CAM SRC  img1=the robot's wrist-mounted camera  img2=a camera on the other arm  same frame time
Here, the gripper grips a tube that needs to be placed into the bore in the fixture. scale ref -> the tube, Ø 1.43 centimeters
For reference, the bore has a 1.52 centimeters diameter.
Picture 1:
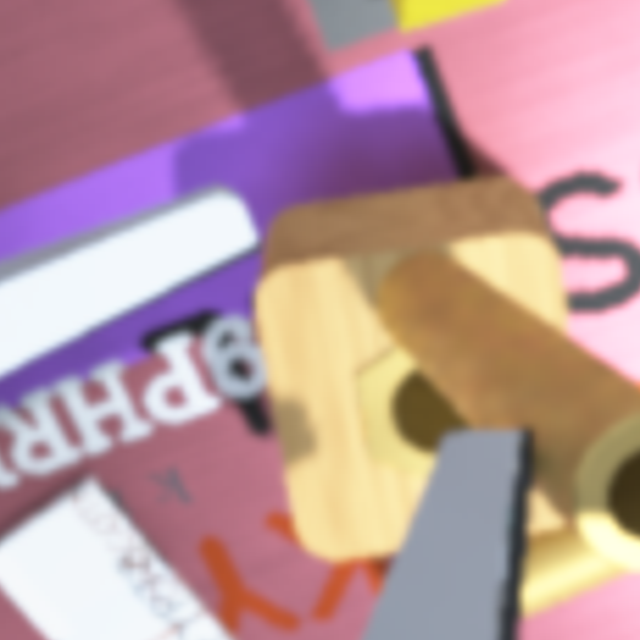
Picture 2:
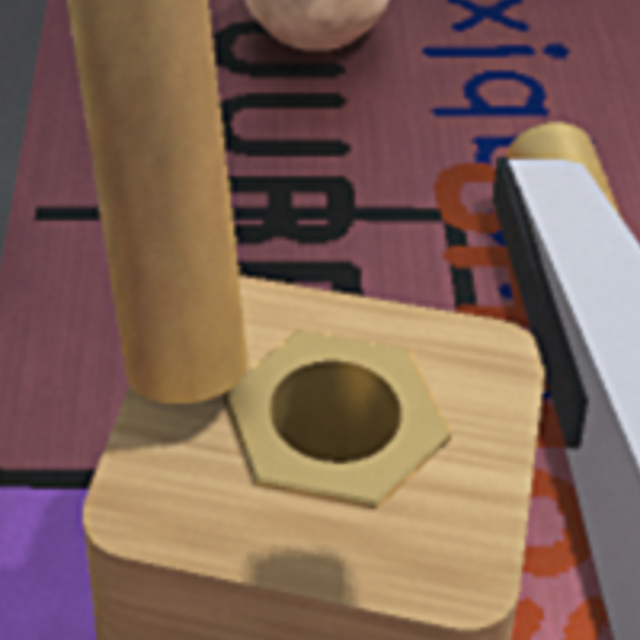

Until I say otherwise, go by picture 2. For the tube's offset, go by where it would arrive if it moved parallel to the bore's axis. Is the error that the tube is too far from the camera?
Yes

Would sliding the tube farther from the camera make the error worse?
Yes

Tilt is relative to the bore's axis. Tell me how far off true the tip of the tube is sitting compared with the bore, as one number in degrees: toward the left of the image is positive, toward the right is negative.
-5.3°

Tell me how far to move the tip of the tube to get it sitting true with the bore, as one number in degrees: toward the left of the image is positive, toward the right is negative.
5.3°

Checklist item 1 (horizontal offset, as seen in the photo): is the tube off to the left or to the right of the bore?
Left

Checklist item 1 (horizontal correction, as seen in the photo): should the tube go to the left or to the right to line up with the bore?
Right

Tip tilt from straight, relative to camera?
12.0° toward the camera.
